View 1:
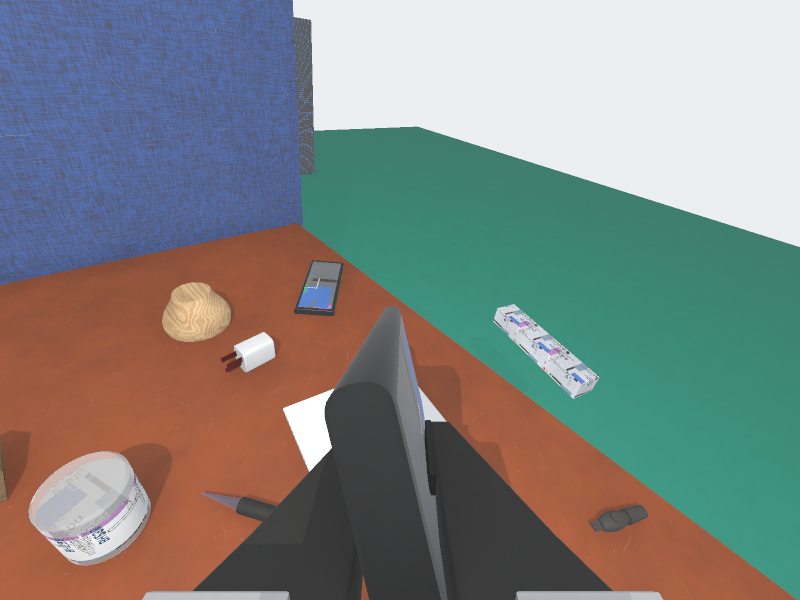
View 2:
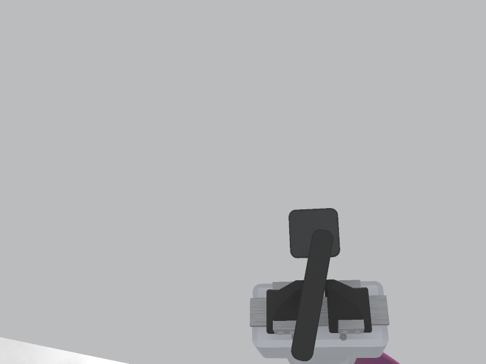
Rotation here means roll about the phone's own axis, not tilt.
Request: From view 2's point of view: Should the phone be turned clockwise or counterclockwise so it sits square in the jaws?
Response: counterclockwise
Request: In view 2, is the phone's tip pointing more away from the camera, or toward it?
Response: toward
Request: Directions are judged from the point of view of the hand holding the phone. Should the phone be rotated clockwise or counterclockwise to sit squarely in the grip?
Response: clockwise
